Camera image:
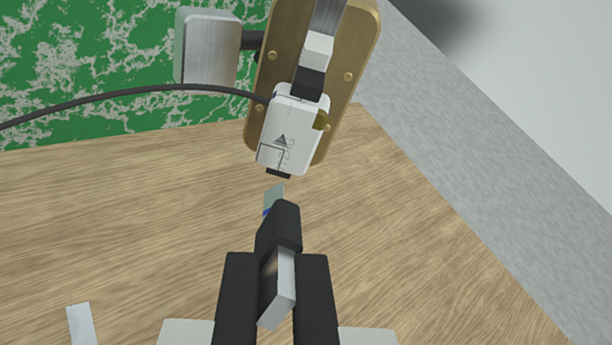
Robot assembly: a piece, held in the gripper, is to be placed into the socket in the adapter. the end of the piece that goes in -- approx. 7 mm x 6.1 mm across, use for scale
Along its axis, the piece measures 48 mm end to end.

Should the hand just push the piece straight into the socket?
Not yet. Swing the piece's back end 6° left and 10° away from the camera, pivoting on its leading end. Roll it 11° counterclockwise, as seen from its back end. Shift the piece 3.2 mm left and 27.1 mm away from the camera. Then guide it straight in.
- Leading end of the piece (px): (277, 190)
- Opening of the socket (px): (280, 142)
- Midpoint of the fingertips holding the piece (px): (275, 274)
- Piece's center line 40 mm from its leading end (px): (276, 285)
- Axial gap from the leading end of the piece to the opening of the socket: 68.9 mm
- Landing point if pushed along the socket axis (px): (300, 93)
